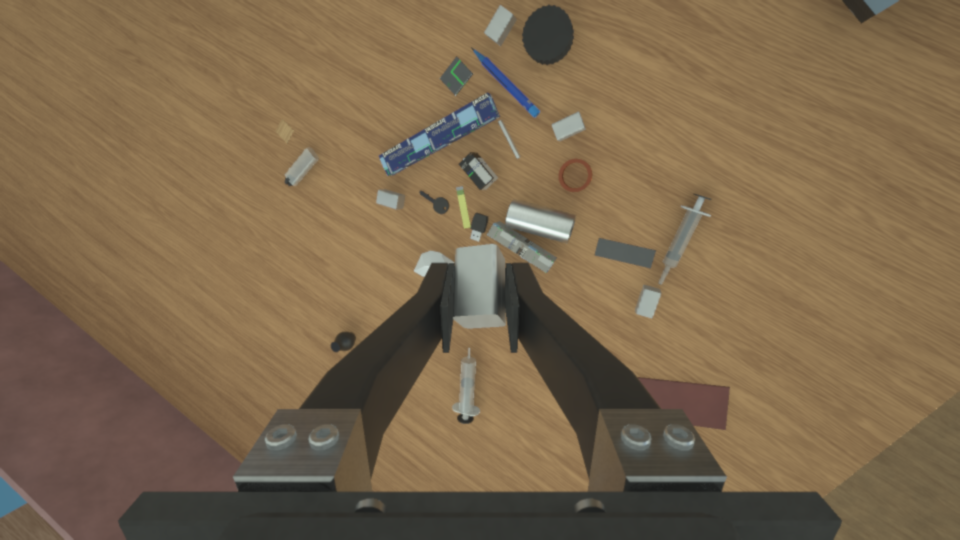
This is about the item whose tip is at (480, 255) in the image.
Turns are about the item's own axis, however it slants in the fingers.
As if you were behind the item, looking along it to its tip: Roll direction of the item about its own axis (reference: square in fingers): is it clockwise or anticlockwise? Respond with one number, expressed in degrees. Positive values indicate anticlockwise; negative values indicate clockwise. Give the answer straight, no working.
+16
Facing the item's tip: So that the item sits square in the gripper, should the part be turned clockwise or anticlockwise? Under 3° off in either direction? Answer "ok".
anticlockwise
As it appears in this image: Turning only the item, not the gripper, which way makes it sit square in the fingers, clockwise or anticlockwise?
clockwise
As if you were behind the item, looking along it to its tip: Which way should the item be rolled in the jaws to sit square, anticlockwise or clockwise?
clockwise
